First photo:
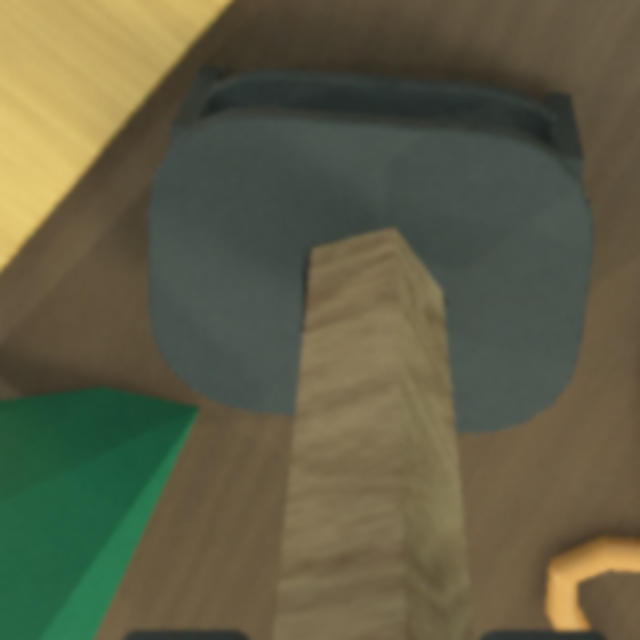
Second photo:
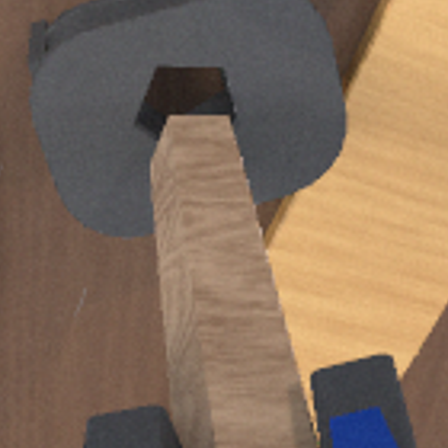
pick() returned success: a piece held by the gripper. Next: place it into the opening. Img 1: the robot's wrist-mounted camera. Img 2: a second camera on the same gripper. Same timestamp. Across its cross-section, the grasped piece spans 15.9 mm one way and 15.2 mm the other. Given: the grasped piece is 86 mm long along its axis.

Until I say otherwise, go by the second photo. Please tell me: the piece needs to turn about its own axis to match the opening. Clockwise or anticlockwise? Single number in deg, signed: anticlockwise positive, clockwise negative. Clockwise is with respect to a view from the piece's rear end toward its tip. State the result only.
-2
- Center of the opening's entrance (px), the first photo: [367, 295]
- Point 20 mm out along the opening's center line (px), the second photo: [203, 161]
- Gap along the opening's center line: 6 mm
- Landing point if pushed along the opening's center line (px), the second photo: [192, 134]
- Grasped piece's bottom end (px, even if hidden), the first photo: [369, 285]

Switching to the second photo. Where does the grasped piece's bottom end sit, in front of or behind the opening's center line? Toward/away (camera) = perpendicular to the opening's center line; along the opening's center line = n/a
Behind
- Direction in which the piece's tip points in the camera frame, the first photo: [0.08, -0.34, 0.94]
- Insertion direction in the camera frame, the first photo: [0.13, -0.35, 0.93]
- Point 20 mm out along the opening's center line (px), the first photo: [355, 385]
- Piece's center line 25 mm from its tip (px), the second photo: [211, 228]
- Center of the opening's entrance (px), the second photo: [187, 109]

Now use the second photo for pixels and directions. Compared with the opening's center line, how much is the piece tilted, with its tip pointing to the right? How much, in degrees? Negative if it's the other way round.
3

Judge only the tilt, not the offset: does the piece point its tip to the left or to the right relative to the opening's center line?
Right
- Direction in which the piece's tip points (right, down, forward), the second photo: [-0.08, -0.35, 0.93]
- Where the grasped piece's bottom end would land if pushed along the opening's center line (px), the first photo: [372, 261]
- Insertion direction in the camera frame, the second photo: [-0.13, -0.32, 0.94]
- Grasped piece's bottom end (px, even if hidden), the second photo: [196, 149]
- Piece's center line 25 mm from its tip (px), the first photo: [368, 403]

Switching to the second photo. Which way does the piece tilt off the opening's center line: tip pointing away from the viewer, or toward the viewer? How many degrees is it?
1° toward

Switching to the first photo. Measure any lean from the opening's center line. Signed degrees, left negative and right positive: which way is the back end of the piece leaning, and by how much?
+3°

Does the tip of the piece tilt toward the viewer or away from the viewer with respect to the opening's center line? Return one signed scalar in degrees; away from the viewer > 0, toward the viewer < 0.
1

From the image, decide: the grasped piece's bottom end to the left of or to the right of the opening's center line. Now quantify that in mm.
0 mm
